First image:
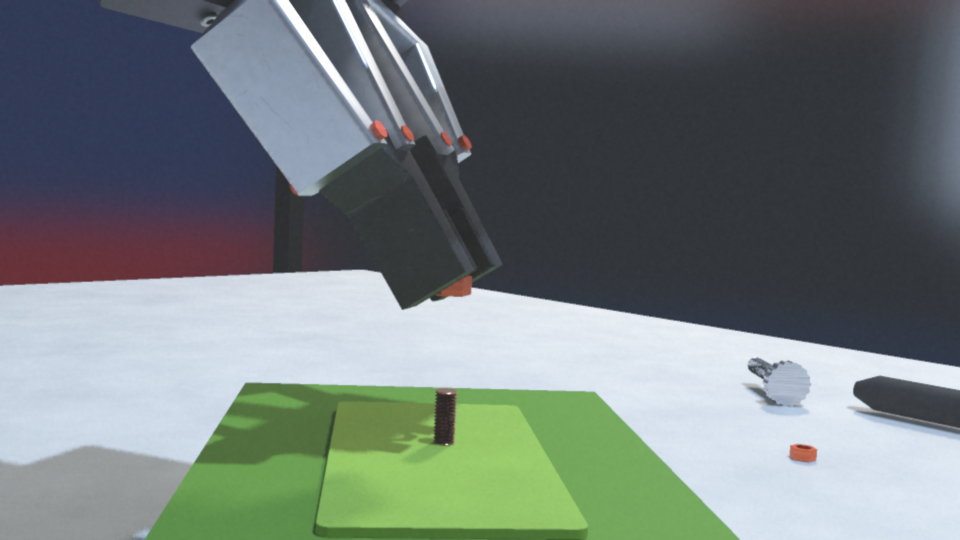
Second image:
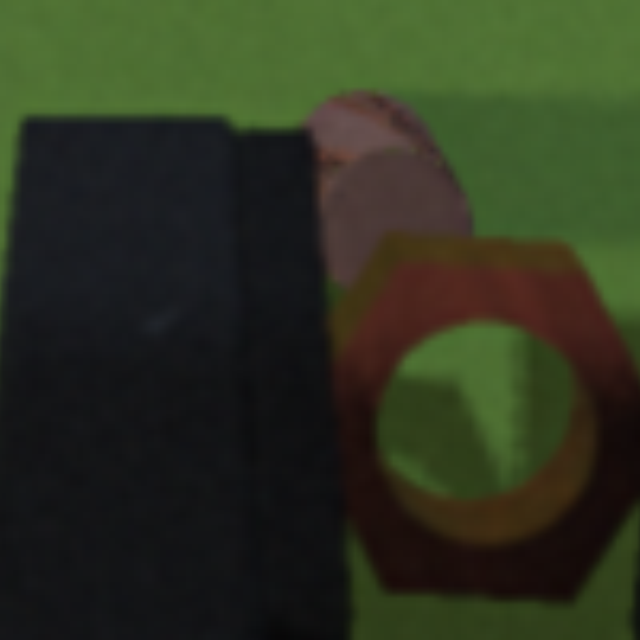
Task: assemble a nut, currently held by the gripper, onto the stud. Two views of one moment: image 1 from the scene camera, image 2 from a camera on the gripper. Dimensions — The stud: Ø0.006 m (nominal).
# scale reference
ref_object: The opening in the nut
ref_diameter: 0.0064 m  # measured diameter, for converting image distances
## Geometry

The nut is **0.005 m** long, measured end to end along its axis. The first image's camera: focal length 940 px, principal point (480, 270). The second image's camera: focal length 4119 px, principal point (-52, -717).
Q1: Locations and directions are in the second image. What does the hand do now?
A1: It's lined up and straight, so slide it straight on.
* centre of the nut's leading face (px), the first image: (450, 294)
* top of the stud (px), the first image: (446, 390)
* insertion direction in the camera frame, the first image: [-0.05, 0.99, 0.10]
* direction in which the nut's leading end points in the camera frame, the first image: [-0.05, 0.99, 0.10]
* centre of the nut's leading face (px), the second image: (468, 393)
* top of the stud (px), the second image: (393, 228)
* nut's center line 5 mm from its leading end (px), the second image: (485, 432)
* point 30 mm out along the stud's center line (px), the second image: (483, 419)
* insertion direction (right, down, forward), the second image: [0.02, 0.04, 1.00]
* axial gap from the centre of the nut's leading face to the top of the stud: 25.9 mm
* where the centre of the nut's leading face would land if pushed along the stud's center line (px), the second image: (393, 233)
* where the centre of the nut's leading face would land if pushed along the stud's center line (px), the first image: (445, 390)
